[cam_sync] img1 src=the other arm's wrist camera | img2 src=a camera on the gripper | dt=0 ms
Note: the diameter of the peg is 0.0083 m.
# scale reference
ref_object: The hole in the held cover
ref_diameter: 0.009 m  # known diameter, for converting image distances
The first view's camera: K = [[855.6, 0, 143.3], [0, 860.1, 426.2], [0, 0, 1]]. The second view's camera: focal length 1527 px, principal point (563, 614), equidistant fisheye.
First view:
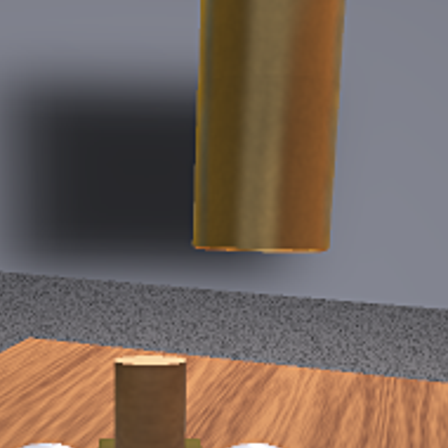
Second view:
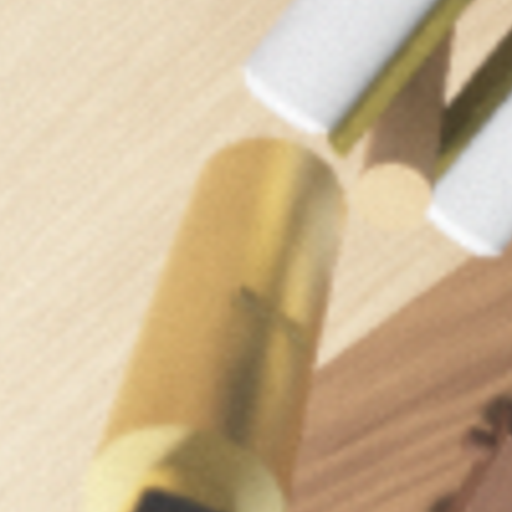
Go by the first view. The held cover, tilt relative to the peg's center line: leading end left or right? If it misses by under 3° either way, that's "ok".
ok
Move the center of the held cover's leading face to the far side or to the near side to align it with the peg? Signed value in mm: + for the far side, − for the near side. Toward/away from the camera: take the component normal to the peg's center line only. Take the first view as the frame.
-2.8
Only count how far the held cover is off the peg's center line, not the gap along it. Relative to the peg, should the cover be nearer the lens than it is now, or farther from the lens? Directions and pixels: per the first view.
Nearer
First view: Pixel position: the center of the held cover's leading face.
(260, 249)
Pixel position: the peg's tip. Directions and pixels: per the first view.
(150, 360)
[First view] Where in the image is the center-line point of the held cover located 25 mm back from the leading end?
(272, 9)
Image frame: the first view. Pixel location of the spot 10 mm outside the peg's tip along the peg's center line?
(150, 271)
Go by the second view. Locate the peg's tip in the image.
(392, 198)
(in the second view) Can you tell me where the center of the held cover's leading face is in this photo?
(269, 205)
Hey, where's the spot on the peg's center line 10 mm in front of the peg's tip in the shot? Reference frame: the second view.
(383, 248)
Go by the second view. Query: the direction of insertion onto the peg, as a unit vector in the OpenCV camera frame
[0.00, -0.72, 0.69]
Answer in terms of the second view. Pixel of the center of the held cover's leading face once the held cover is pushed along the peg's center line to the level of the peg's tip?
(287, 144)
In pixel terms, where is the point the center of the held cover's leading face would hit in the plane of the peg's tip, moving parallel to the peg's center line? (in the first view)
(257, 358)
